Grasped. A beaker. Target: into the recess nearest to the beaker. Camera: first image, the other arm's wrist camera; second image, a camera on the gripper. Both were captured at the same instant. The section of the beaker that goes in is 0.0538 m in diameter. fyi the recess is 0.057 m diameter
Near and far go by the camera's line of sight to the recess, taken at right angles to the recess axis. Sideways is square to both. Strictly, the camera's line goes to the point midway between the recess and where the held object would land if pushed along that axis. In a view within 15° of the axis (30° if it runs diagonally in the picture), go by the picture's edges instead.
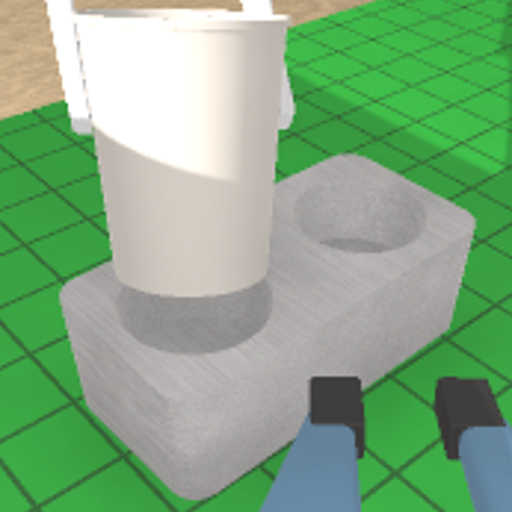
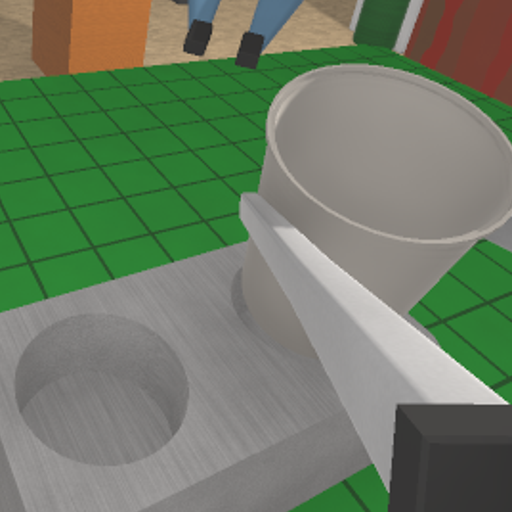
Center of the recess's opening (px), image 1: (195, 301)
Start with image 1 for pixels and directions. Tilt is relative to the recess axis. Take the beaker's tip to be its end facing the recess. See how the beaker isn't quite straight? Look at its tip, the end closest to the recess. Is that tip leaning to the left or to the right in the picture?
Left
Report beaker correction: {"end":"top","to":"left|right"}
{"end":"top","to":"left"}
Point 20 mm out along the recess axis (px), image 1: (191, 256)
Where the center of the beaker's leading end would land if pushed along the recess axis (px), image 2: (305, 312)
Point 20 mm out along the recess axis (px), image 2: (316, 266)
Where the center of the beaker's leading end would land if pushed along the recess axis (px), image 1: (194, 294)
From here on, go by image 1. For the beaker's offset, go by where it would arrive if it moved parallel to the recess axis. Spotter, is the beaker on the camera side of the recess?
No
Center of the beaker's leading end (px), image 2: (313, 290)
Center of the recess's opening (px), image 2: (303, 305)
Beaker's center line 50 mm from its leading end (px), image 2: (354, 209)
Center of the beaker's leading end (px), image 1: (192, 268)
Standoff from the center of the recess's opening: 12.0 mm
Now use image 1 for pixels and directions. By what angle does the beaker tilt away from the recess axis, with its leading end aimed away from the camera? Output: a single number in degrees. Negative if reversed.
-17
